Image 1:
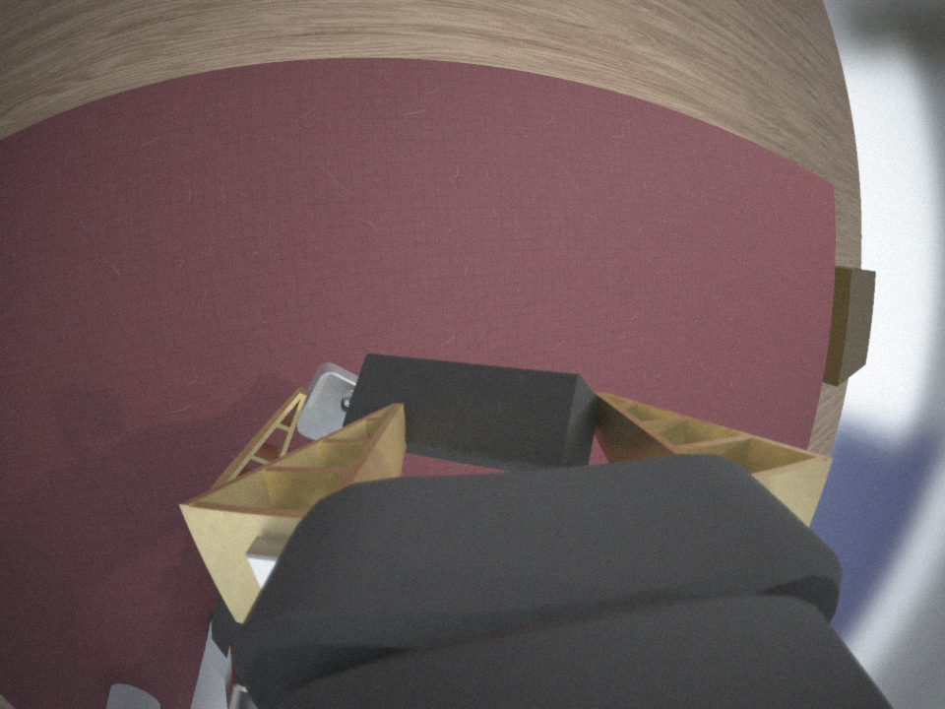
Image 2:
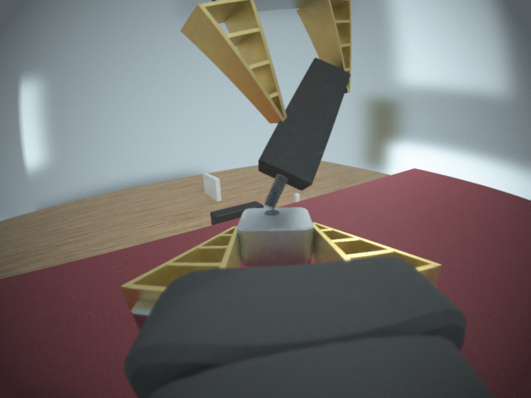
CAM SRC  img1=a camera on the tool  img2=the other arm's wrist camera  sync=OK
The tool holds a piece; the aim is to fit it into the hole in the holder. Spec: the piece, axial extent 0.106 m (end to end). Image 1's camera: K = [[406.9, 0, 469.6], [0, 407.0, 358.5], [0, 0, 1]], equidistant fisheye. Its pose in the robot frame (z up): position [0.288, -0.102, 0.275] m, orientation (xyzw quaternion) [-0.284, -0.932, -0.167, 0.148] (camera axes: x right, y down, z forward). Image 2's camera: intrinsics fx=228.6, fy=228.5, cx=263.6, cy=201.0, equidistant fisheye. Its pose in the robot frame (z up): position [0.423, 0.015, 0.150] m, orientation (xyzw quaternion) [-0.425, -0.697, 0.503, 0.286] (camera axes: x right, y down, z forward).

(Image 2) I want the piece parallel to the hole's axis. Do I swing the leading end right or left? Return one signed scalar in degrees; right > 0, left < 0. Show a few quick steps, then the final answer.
Leading end at [268, 207]
50 mm back along its center line: [300, 136]
If it were straight, that would be at [265, 123]
The difference has a component of 36.9 px right
At about 1.66 px/mm, that's 36.9 / 1.66 = 22.2 mm
Its back end leans asin(22.2 / 50) = 26° that way, so its leading end points left
So: +26
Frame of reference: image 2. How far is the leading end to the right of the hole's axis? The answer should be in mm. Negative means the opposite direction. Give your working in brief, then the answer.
Leading end at [268, 207], hole at [272, 212]
Gap along the axis ≈ 2.2 mm
Pushed straight in, it lands at [268, 211]
Its miss has a component of 3.4 px left
Scale that way ≈ 1.67 px/mm
Offset = 3.4 / 1.67 = 2.0 mm
So: -2.0
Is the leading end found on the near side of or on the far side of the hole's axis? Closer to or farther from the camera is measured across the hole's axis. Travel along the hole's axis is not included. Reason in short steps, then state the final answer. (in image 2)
Image 2: leading end at [268, 207], hole at [272, 212]
Image 1: leading end at [349, 398], hole at [350, 404]
Let g be the gap along the axis, d the offset away from image 2's camera, and s the offset to the right in image 2
s ≈ -2.0 mm
In image 2 it looks 3.1 mm out along the axis: 0.94 g + 0.35 d = 3.1
In image 1 it looks -2.7 mm out along the axis: 0.31 g - 0.68 d + 0.66 s = -2.7
Solving: g = 2.2 mm, d = 3.0 mm
So: Far side
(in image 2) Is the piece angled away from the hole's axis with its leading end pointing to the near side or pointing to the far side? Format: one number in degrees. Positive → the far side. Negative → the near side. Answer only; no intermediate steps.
-23
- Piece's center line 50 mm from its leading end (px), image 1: [436, 412]
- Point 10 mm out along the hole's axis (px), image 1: [352, 411]
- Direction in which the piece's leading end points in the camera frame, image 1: [-0.83, -0.04, 0.56]
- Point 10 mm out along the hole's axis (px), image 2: [271, 196]
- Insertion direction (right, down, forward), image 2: [0.04, 0.95, 0.30]
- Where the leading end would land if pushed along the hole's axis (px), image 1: [349, 397]
